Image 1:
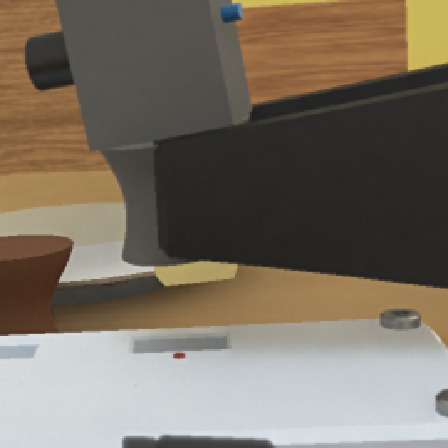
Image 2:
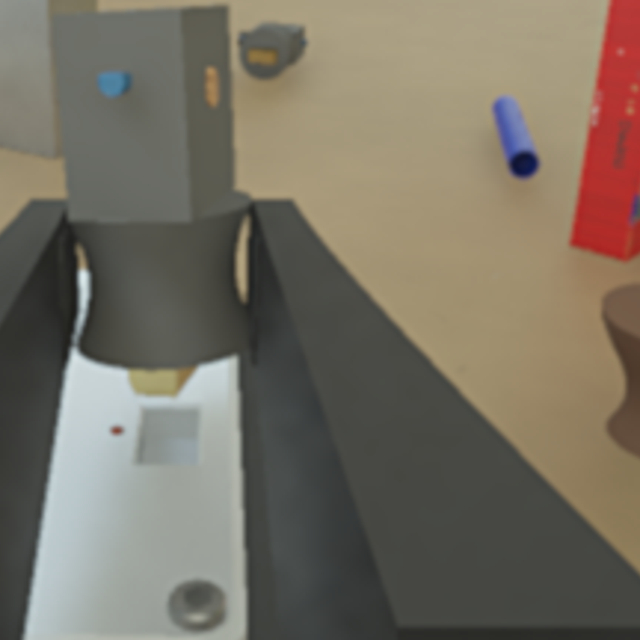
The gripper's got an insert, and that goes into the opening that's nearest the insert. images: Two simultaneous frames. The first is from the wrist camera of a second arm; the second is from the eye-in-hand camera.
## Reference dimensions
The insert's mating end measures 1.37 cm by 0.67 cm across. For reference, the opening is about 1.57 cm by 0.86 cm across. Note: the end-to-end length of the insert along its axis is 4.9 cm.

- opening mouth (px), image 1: [179, 342]
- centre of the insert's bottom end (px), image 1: [203, 276]
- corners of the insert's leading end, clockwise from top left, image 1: [173, 274], [240, 267], [234, 278], [165, 286]
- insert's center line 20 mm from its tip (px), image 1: [178, 159]
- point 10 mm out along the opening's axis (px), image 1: [176, 284]
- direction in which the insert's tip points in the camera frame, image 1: [0.21, 0.96, 0.20]
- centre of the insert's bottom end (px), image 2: [168, 380]
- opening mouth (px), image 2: [169, 432]
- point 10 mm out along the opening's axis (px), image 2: [169, 372]
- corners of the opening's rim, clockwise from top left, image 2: [143, 404], [199, 405], [198, 463], [136, 462]
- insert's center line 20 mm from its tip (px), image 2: [160, 239]
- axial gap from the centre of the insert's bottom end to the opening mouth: 11.1 mm
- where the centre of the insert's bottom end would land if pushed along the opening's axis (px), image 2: [169, 449]
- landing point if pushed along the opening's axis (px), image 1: [206, 341]
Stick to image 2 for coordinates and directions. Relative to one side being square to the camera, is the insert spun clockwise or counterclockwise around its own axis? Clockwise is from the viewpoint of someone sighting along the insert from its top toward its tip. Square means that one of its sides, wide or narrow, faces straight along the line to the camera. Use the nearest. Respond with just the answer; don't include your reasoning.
clockwise
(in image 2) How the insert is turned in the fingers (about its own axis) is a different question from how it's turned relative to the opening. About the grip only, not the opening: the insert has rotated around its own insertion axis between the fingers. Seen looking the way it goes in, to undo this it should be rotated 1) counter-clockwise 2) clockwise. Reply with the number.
1
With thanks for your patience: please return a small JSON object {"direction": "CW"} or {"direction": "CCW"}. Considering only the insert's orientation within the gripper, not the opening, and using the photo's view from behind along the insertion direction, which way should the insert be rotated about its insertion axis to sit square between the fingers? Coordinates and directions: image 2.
{"direction": "CCW"}
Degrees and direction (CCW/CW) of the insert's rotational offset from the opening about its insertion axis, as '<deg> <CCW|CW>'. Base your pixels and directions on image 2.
14 CW
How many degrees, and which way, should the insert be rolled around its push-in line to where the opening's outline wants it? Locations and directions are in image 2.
14° counterclockwise.
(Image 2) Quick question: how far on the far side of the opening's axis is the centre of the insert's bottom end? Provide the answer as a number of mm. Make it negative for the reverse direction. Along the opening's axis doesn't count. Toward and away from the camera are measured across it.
-4.5
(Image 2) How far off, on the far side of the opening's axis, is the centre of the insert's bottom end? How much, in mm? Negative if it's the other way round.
-4.5
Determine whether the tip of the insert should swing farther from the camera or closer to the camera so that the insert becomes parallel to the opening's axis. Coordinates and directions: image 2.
farther
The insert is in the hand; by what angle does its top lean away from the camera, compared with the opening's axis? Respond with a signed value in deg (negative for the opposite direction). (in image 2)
8
